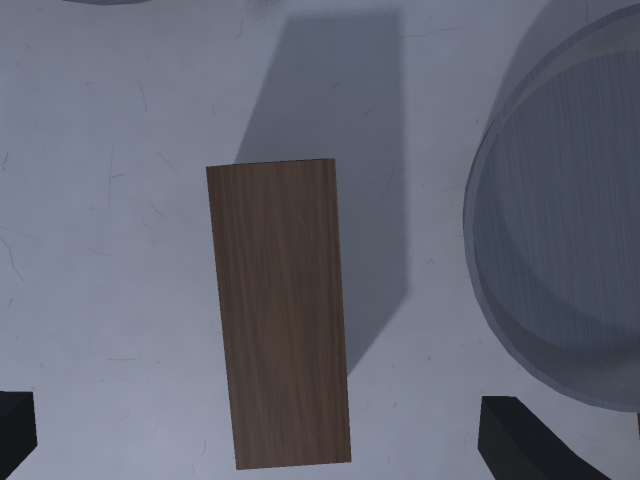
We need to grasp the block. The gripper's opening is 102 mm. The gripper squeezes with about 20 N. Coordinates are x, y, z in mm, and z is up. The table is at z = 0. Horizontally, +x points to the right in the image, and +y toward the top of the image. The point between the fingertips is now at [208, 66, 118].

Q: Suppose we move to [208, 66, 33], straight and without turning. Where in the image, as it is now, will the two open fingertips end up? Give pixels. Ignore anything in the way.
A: [154, 304] and [405, 308]

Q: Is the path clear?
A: Yes

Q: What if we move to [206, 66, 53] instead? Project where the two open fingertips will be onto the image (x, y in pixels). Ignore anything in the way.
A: [133, 321] and [413, 325]

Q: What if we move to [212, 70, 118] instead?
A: [50, 403] and [496, 407]

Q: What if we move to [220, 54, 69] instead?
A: [158, 372] and [460, 375]
